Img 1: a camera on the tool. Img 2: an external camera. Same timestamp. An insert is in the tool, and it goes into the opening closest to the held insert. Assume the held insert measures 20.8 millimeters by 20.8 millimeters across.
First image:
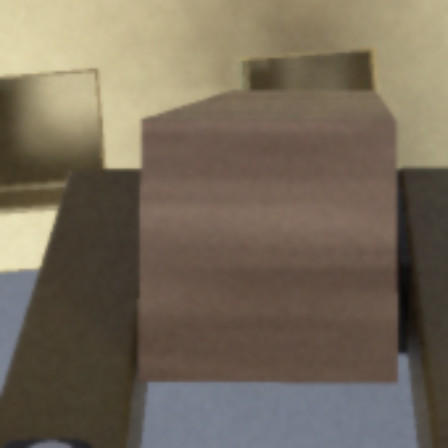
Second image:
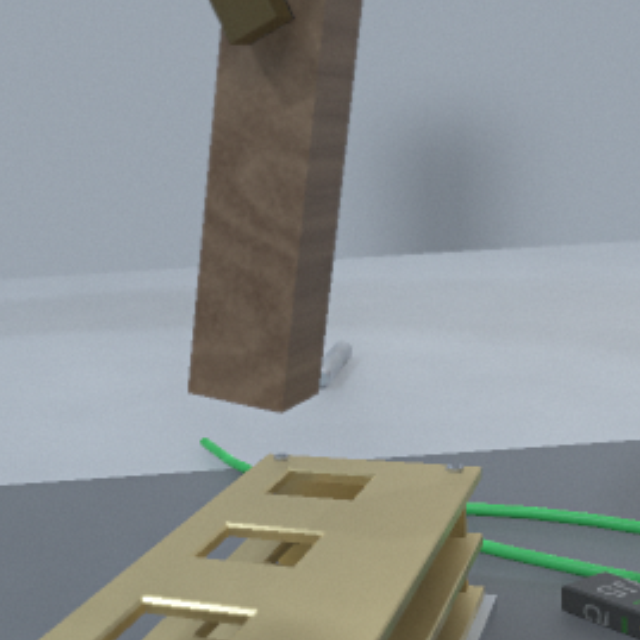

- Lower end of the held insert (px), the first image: (303, 163)
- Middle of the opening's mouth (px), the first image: (312, 121)
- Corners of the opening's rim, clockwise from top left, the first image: (241, 61), (372, 50), (382, 181), (252, 191)
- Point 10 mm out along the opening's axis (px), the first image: (312, 133)
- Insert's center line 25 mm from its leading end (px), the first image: (297, 177)
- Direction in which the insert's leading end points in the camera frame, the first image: [0.03, 0.12, 0.99]
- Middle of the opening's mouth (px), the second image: (258, 543)
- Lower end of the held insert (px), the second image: (254, 393)
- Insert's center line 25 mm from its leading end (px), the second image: (266, 275)
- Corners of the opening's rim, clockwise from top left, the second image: (192, 555), (228, 523), (322, 532), (292, 566)
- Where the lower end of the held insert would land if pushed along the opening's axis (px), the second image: (260, 541)
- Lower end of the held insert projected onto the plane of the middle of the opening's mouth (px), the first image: (304, 121)
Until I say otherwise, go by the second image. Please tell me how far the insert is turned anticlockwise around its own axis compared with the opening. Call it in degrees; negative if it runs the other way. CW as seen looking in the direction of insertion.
-4
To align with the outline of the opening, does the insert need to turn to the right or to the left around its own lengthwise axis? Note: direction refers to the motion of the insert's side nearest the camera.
Right
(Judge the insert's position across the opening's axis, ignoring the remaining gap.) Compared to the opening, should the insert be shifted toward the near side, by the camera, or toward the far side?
Toward the near side, 1.2 mm.
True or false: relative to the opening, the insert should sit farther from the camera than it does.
False
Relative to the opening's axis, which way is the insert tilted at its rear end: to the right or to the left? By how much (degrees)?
8° right
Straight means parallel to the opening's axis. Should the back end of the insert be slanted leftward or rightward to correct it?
It should be slanted leftward.
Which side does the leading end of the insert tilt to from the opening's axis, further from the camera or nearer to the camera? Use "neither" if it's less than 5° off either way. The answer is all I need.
neither
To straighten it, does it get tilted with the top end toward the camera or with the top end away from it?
Top away
